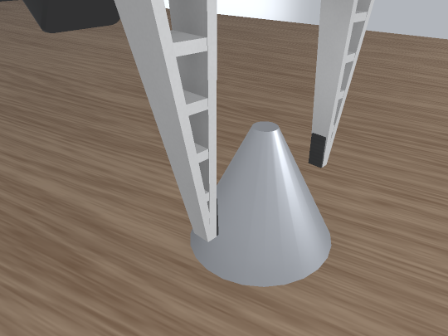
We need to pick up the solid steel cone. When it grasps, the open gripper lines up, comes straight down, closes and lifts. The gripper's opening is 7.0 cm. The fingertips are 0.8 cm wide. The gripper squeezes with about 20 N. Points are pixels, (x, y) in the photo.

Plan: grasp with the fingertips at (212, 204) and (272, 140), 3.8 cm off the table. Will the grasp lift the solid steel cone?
No.
